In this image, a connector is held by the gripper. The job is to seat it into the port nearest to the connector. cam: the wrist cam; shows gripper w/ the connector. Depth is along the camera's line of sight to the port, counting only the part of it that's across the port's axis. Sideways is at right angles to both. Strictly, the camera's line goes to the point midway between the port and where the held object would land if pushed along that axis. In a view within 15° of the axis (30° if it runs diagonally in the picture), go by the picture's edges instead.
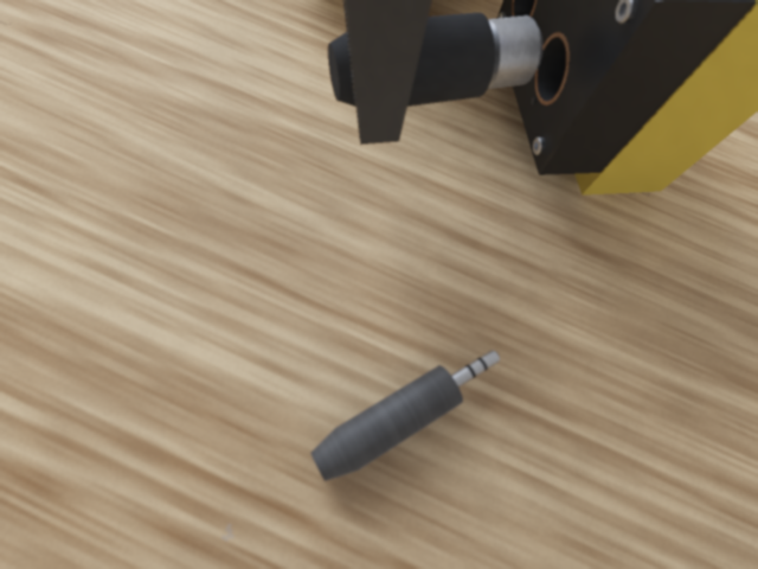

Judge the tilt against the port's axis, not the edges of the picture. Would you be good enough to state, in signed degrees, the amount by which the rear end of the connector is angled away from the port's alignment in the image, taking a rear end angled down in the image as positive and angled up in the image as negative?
+5°

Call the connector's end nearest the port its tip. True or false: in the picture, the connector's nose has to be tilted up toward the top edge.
False

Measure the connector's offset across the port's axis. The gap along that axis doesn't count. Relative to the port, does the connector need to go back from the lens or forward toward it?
Back from the lens, 3.5 mm.

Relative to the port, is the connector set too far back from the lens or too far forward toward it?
Too far forward toward the lens, 3.5 mm.

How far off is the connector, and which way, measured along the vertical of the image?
4.1 mm toward the top

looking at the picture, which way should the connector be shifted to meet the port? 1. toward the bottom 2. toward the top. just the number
1

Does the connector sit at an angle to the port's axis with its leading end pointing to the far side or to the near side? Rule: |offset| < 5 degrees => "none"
Far side

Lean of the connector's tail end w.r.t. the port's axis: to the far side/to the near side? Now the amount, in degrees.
7 degrees to the near side
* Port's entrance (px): (551, 70)
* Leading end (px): (530, 50)
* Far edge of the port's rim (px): (537, 69)
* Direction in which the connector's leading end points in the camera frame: [0.96, -0.21, 0.20]
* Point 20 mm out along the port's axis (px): (474, 70)
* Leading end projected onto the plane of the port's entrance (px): (561, 51)
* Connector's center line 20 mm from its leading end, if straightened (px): (449, 50)
